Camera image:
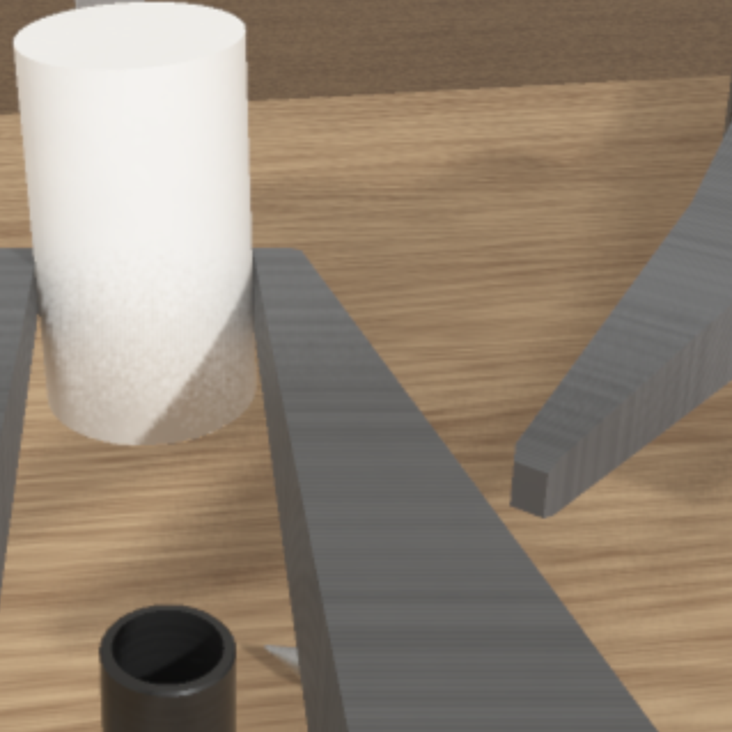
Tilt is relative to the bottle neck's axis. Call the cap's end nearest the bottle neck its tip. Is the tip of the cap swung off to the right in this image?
Yes.
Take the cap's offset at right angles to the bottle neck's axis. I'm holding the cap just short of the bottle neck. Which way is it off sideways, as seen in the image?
Left.
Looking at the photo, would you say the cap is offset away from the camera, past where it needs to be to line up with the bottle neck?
Yes
